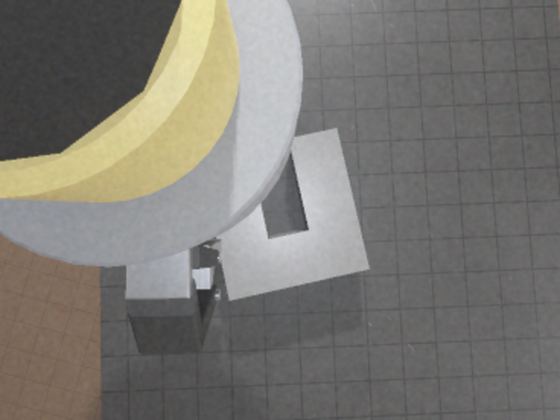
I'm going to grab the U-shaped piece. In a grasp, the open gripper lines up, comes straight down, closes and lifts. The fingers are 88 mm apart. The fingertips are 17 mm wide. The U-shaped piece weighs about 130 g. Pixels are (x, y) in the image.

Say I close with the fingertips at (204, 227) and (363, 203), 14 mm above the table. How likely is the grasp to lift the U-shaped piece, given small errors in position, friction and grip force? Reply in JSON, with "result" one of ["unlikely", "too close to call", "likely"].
{"result": "likely"}
